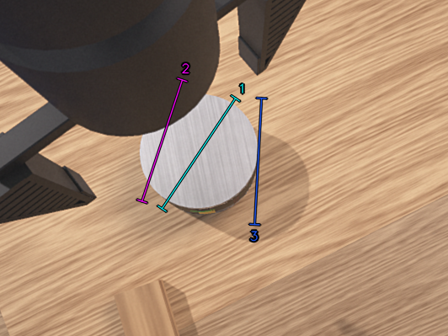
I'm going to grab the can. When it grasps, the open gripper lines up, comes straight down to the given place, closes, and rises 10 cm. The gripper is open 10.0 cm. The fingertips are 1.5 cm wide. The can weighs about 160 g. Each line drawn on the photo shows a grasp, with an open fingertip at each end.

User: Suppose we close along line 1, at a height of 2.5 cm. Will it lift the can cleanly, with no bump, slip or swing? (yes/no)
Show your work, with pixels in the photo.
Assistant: Open fingertips: (162, 208) and (235, 98)
Way in: clear.
The fingers overlap it by 1.0 cm from their tips.
Width at the pads: 8.4 cm
Once gripped, the pads press on it head-on.
Weight: about 160 g
Center of mass: (201, 156), 0.2 cm horizontally from the middle of where it's gripped
The pads can hold that.
Answer: yes
